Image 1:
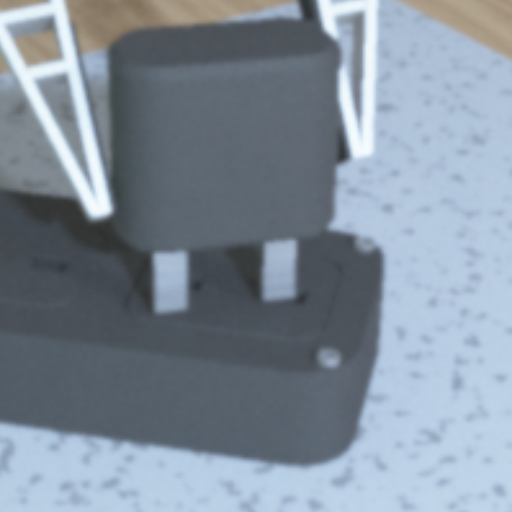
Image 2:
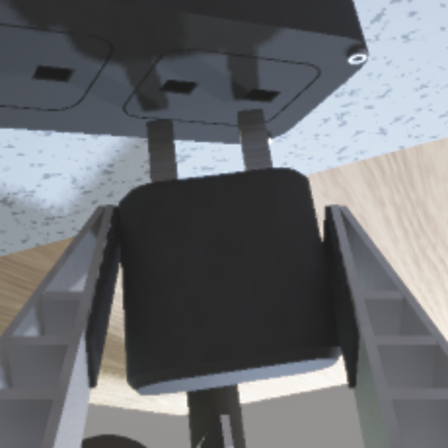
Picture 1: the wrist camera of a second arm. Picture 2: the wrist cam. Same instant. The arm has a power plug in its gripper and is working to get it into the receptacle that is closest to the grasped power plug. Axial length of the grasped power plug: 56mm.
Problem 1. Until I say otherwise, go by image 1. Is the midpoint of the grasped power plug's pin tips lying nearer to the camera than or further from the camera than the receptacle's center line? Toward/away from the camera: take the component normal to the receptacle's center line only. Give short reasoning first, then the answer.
Image 1: tip at [223, 301], receptacle at [235, 287]
Image 2: tip at [204, 117], receptacle at [221, 91]
Let g be the gap along the axis, d the offset away from image 1's camera, and s the offset to the right in image 1
s ≈ -2.4 mm
In image 1 it looks -2.8 mm out along the axis: 0.85 g + 0.53 d = -2.8
In image 2 it looks 5.6 mm out along the axis: 0.89 g - 0.43 d + 0.14 s = 5.6
Solving: g = 2.3 mm, d = -9.0 mm
Final answer: nearer
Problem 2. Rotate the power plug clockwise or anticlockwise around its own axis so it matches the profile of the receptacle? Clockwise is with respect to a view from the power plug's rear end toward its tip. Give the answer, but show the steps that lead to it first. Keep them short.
Across its tip, its midline runs from [154, 309] to [291, 293]
Matched to the receptacle, that would run from [155, 292] to [292, 310]
So it's rolled about 25° anticlockwise
Final answer: clockwise
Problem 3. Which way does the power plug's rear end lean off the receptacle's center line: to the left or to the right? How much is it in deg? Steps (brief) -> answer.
Tip at [223, 301]
50 mm back along its center line: [224, 73]
If it were straight, that would be at [226, 73]
The difference has a component of 1.6 px to the left
At about 5.37 px/mm, that's 1.6 / 5.37 = 0.3 mm
Its rear end leans asin(0.3 / 50) = 0° that way
Final answer: 0 deg
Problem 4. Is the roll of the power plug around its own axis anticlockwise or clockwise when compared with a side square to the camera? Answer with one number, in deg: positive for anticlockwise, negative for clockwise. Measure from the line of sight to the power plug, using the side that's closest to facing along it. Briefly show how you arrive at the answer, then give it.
Across its tip, its midline runs from [154, 309] to [291, 293]
Square to the camera, that would run from [153, 301] to [293, 301]
So it's rolled about 12° anticlockwise
Final answer: 12
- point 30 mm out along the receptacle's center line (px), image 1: [237, 157]
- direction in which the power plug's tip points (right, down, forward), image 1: [-0.02, 0.86, 0.51]
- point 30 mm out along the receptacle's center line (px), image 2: [240, 217]
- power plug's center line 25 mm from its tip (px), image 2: [217, 219]
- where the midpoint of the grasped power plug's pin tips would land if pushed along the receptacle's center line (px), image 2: [203, 109]
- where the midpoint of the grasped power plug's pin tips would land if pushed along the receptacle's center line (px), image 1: [223, 310]
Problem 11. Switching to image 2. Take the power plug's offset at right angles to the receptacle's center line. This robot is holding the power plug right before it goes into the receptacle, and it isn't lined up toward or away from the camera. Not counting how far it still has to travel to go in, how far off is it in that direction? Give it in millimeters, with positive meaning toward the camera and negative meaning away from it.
-7.9 mm
